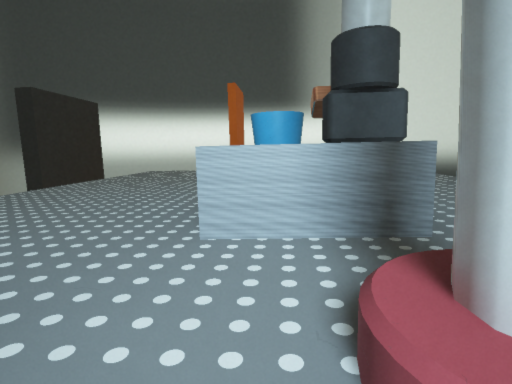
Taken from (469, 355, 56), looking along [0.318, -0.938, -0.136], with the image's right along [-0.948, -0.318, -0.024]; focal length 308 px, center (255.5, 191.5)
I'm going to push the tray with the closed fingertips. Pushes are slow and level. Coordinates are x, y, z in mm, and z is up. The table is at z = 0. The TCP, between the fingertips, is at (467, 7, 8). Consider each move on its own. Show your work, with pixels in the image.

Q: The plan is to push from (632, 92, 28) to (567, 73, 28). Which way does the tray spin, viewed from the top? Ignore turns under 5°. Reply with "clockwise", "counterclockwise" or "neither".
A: Center of mass: (302, 190)
Path: (184, 179) to (253, 178)
Looking along the push, its line passes 45 mm left of the center of mass.
Pushing on the left turns it clockwise.
Answer: clockwise

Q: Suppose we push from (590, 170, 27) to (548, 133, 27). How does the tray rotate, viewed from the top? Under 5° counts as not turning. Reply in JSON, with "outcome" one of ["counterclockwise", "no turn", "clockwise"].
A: Center of mass: (302, 190)
Path: (178, 193) to (251, 187)
Looking along the push, its line passes 1 mm left of the center of mass.
That leaves almost no lever to turn it.
Answer: {"outcome": "no turn"}
